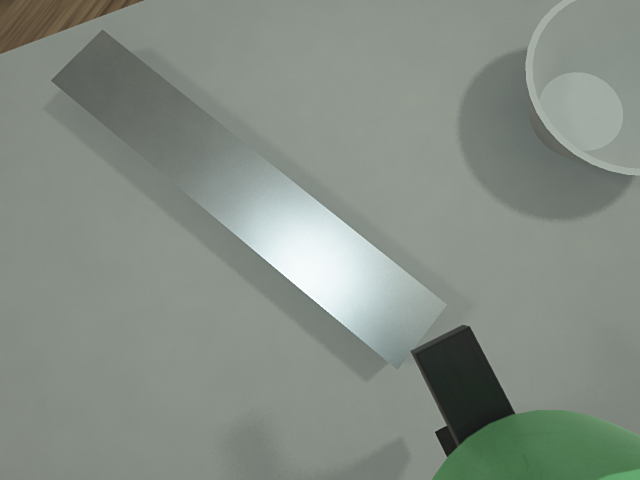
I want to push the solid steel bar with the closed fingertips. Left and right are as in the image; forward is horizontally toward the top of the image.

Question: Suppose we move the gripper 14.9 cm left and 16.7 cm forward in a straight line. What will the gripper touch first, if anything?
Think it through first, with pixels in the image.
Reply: Path of the gripper's tip: (446, 438) to (149, 101)
Height above the table: 2.7 cm to 2.7 cm
Nothing is in the way.
Answer: Nothing
